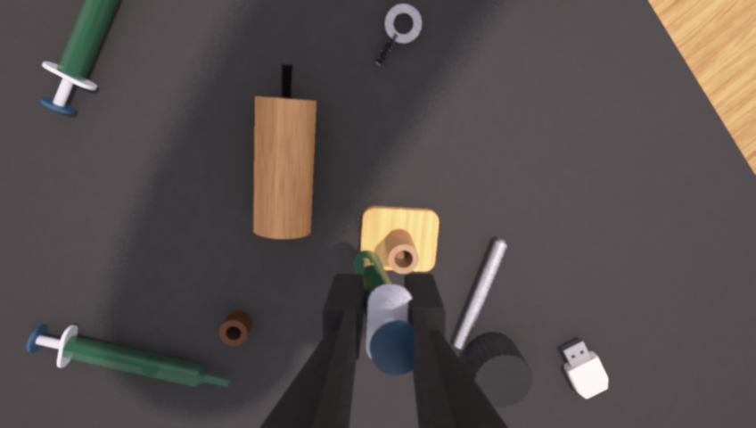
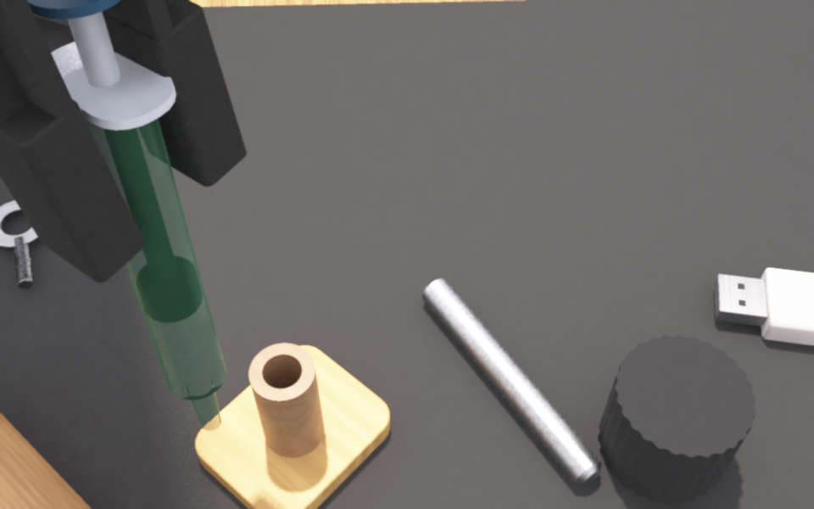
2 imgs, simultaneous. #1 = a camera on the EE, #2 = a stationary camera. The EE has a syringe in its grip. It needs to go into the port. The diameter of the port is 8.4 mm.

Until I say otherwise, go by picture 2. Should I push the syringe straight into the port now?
Not yet. Tilt the syringe's tail end 7 degrees toward the viewer, pivoting on its leading end. Move the syringe 17 mm to the right and 8 mm away from the viewer. Then push it straight in.
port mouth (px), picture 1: (403, 259)
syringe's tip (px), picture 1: (363, 254)
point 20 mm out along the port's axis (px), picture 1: (408, 275)
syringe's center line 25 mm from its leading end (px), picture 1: (369, 269)
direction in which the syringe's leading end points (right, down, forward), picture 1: [-0.12, -0.14, 0.98]
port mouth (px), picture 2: (282, 371)
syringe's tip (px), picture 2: (211, 422)
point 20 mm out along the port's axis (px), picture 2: (271, 318)
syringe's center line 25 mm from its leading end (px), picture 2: (187, 345)
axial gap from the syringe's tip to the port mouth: 1 mm
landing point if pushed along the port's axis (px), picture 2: (212, 425)
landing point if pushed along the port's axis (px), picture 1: (363, 254)
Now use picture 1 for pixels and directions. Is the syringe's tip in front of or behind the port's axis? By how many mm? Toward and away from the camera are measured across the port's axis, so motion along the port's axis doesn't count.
5 mm in front
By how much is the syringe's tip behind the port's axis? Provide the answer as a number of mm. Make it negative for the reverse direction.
-5
